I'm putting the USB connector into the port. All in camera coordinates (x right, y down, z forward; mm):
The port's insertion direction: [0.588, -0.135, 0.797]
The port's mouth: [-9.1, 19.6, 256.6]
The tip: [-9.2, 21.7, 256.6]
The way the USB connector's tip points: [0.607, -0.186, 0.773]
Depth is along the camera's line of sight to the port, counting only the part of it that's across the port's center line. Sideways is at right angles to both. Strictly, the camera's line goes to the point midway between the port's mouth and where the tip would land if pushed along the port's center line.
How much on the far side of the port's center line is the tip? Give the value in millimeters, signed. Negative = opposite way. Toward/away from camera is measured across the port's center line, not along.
0.6
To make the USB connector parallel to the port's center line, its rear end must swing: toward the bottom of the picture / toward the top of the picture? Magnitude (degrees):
2° up
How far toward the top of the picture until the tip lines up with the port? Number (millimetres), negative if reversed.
1.9
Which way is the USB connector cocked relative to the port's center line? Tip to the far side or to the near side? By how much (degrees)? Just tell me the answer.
2° to the near side
